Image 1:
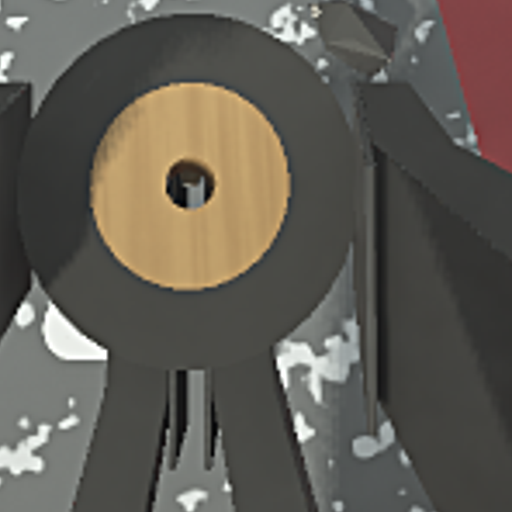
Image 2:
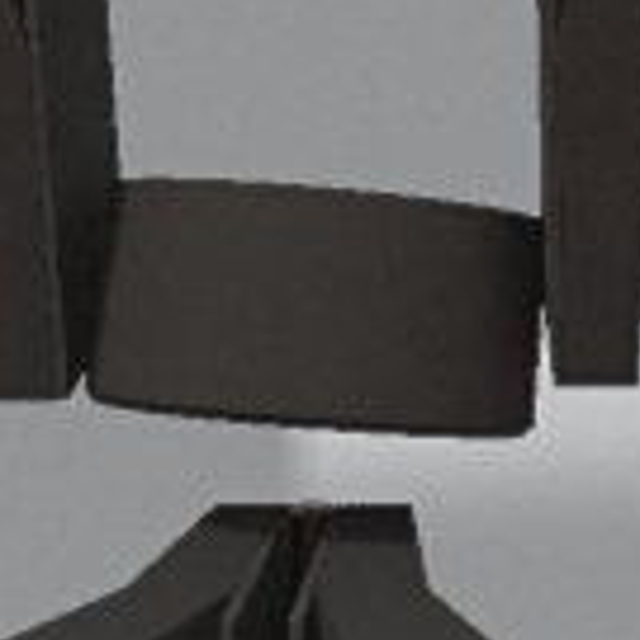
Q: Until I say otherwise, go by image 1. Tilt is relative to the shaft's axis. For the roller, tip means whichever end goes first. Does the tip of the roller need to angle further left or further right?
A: Further right
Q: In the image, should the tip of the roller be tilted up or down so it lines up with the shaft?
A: up
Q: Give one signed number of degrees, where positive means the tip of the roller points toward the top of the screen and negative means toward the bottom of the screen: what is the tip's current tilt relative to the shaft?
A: -10
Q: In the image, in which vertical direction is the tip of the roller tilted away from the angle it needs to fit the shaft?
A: Down
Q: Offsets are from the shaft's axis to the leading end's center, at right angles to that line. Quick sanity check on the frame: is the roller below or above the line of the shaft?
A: Below
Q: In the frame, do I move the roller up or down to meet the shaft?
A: up
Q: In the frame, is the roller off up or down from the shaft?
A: down
